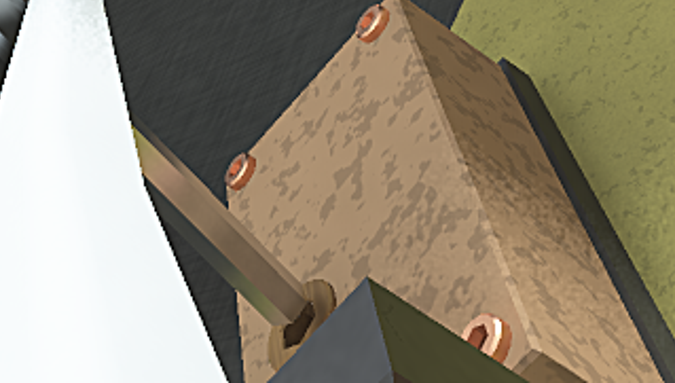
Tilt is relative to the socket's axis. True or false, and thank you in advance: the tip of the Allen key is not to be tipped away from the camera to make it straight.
True

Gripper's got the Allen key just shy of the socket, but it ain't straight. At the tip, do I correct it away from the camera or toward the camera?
Toward

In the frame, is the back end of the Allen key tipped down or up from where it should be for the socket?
up

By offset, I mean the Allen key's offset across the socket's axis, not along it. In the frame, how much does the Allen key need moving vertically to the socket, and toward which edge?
1.3 mm, toward the bottom edge

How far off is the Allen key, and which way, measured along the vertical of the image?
1.3 mm toward the top
